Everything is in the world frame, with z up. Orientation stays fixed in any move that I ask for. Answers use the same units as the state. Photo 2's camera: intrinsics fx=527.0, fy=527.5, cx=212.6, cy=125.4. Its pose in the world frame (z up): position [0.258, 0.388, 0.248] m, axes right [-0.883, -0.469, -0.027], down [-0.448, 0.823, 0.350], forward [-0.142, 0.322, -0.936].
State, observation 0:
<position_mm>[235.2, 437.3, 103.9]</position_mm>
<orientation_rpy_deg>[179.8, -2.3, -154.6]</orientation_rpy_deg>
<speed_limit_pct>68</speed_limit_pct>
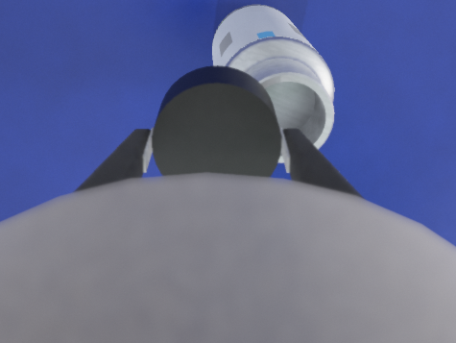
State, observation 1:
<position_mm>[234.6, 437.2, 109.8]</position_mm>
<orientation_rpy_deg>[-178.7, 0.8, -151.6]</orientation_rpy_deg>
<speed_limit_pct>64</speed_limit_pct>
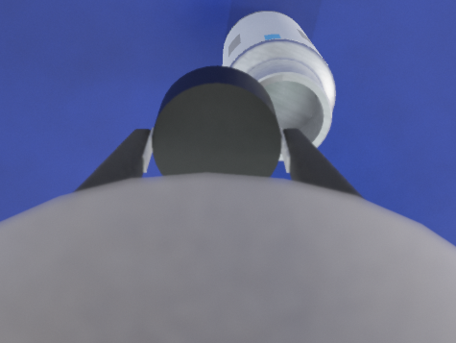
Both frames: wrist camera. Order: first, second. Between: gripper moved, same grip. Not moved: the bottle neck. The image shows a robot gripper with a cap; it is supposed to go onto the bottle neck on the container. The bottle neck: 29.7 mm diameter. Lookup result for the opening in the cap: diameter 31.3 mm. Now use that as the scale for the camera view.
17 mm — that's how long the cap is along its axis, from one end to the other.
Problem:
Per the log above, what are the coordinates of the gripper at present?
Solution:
[234.6, 437.2, 109.8]
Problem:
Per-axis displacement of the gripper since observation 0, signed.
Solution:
[-0.6, -0.1, 5.9]
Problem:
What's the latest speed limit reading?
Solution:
64%
